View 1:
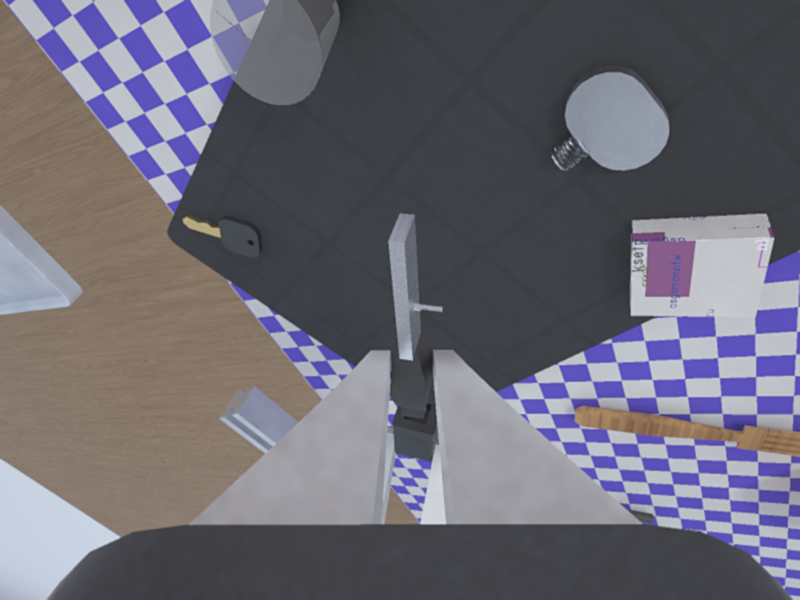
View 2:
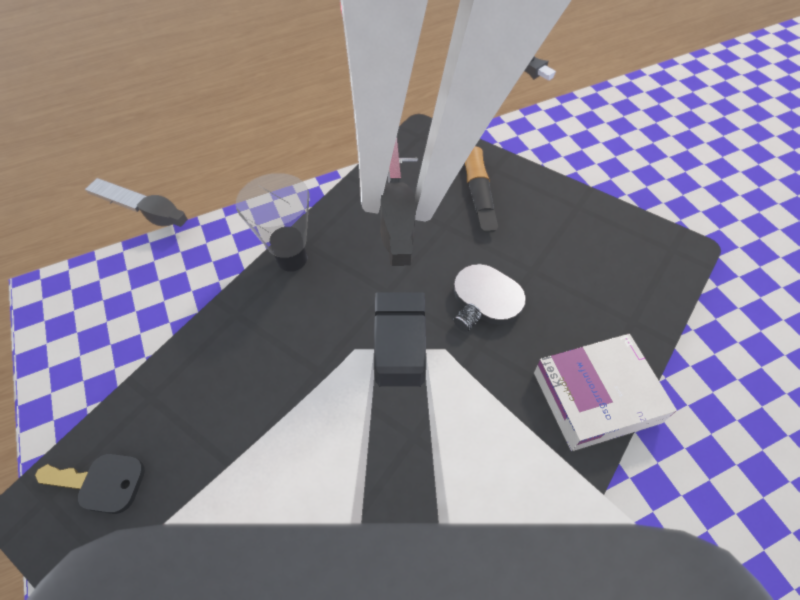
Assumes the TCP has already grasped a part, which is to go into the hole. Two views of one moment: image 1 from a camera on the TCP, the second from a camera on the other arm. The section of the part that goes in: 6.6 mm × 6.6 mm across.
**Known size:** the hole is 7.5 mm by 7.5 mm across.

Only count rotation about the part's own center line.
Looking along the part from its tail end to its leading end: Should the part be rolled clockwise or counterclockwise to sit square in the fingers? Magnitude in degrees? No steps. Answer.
13.0 degrees counterclockwise
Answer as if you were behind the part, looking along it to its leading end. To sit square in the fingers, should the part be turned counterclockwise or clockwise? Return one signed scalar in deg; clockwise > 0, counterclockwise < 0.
-13.0
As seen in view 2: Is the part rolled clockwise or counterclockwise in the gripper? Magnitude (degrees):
13.0 degrees counterclockwise
